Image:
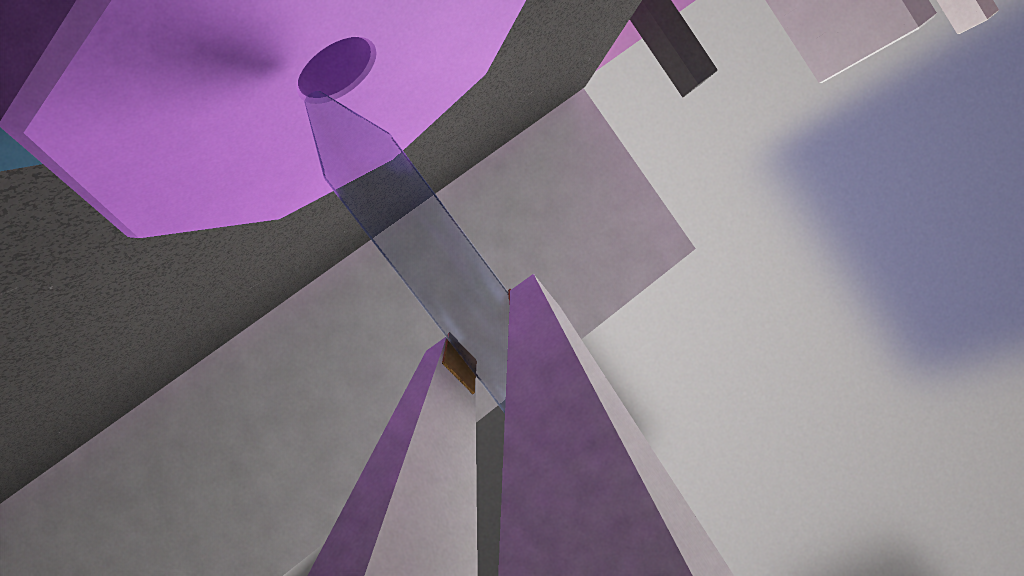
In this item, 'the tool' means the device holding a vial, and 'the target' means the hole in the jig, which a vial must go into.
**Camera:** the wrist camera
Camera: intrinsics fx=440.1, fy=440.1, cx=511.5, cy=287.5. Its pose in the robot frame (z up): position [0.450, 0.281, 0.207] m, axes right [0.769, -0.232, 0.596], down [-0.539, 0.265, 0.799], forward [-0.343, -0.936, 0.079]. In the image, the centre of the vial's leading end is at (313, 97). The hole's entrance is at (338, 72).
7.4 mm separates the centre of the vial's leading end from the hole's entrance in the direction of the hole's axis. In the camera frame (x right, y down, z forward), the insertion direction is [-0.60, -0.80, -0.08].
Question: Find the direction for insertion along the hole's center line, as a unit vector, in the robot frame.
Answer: [0.00, 0.00, -1.00]
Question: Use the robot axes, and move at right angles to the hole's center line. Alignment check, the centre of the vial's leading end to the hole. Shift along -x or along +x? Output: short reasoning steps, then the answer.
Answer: Move right ≈ 8.8 mm, along [0.92, -0.40, 0.00]
Move to the far side ≈ 11.1 mm, along [-0.40, -0.92, 0.00]
x: 8.8 × 0.92 + 11.1 × -0.4 = 3.7 mm
Answer: +x
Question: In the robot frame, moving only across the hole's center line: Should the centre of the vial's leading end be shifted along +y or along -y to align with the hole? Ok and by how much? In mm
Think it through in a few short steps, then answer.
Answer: Move right ≈ 8.8 mm, along [0.92, -0.40, 0.00]
Move to the far side ≈ 11.1 mm, along [-0.40, -0.92, 0.00]
y: 8.8 × -0.4 + 11.1 × -0.92 = -13.7 mm
Answer: 13.7 mm -y
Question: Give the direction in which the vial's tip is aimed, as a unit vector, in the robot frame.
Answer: [0.00, 0.00, -1.00]
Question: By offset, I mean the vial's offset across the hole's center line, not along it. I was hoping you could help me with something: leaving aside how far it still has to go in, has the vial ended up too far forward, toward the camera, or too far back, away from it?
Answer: forward
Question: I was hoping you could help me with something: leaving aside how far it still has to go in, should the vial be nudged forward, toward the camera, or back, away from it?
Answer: back
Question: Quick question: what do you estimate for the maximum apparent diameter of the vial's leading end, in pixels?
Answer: 20
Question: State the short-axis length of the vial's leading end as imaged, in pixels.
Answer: 11
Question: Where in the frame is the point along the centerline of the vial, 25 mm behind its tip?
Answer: (378, 183)
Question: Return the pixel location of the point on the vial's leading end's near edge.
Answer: (309, 93)
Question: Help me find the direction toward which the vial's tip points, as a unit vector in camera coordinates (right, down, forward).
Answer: [-0.60, -0.80, -0.08]
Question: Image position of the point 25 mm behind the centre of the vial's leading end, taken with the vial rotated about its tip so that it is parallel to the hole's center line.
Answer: (378, 183)
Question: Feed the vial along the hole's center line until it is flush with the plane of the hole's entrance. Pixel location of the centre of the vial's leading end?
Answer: (293, 72)
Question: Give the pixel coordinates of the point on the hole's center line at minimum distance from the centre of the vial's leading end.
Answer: (355, 95)
